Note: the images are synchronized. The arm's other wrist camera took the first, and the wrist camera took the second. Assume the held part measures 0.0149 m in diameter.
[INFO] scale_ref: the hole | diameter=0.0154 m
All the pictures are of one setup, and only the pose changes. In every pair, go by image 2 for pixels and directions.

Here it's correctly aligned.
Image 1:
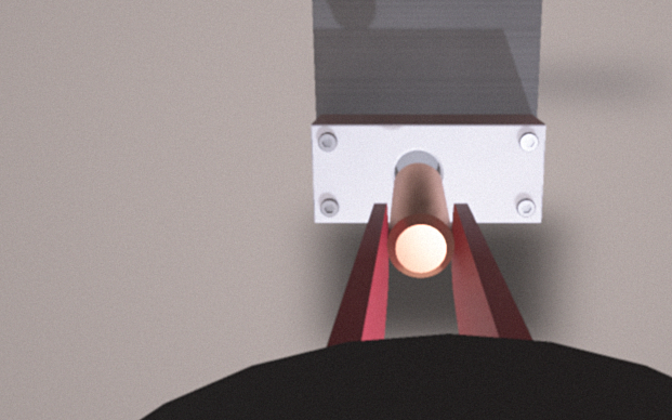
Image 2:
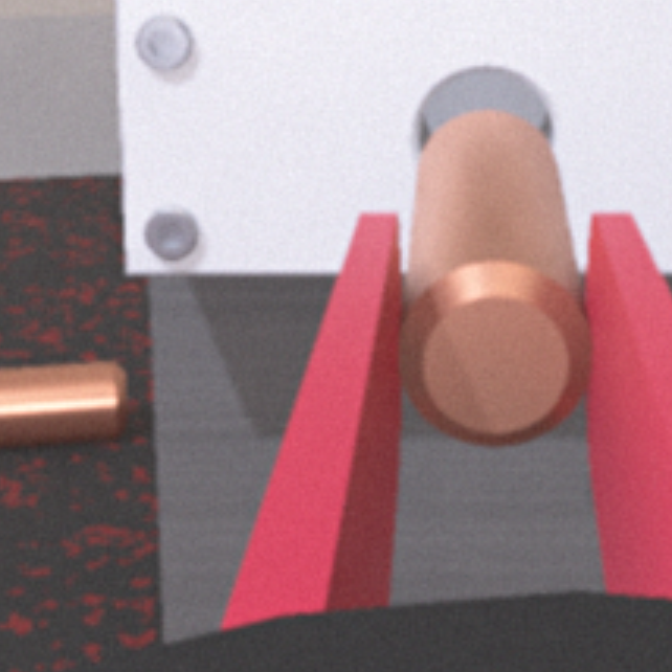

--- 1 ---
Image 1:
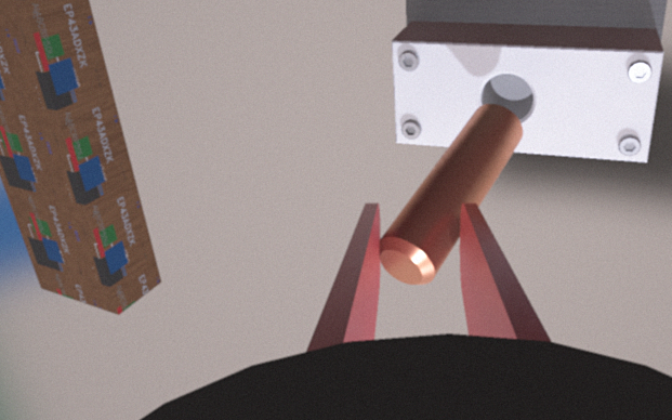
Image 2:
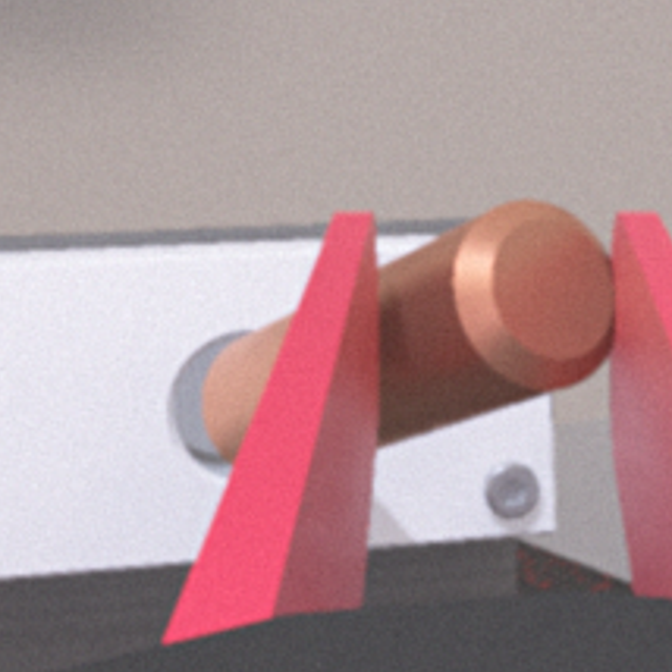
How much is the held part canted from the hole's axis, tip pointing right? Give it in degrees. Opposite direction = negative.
-15
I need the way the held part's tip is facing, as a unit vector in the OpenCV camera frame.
[-0.48, 0.29, 0.83]
